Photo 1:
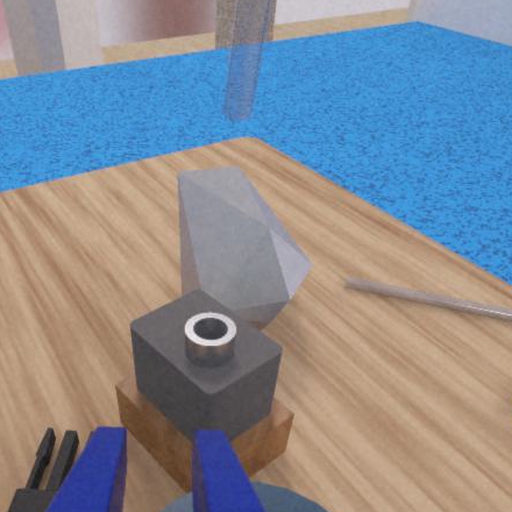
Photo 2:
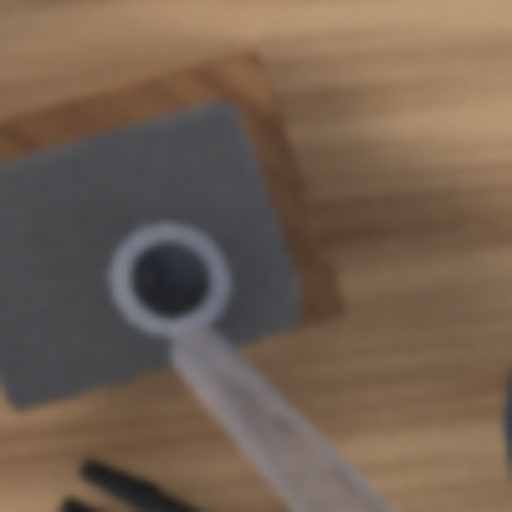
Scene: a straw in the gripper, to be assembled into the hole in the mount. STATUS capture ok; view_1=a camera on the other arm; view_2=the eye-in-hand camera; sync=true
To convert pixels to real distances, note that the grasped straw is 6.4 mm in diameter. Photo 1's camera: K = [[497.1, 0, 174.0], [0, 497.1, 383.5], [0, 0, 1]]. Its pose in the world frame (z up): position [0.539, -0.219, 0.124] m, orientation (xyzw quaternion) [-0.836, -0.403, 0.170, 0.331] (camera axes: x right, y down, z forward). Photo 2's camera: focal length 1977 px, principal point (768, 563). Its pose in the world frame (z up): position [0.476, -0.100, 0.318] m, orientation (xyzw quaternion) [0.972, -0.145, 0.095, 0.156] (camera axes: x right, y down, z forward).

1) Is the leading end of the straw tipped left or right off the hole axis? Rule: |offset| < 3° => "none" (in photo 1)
Left
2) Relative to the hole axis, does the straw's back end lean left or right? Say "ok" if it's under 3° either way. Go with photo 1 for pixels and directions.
Right
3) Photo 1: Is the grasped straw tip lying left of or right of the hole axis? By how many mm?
Right, 3.8 mm
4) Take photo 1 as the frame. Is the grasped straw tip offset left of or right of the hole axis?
Right
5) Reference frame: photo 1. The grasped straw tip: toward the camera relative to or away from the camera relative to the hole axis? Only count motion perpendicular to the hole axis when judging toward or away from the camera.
Toward
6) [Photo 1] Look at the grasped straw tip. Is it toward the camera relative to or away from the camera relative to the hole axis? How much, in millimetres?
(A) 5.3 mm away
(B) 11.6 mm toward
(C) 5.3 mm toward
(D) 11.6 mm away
C
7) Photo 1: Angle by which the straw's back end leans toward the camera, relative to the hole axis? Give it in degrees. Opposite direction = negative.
10
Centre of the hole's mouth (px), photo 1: (210, 328)
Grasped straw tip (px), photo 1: (237, 112)
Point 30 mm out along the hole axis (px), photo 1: (214, 245)
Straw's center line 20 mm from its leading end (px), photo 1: (253, 4)
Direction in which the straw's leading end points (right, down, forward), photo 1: [-0.04, 0.54, 0.84]
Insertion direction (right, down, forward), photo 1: [0.02, 0.69, 0.72]
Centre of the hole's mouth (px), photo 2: (170, 280)
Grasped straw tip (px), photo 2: (199, 353)
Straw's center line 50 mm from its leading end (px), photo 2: (289, 452)
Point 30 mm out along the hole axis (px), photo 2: (158, 313)
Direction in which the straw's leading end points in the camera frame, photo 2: [-0.41, -0.28, 0.87]
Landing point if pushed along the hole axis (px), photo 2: (216, 273)
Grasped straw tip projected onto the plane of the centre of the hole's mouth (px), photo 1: (221, 340)
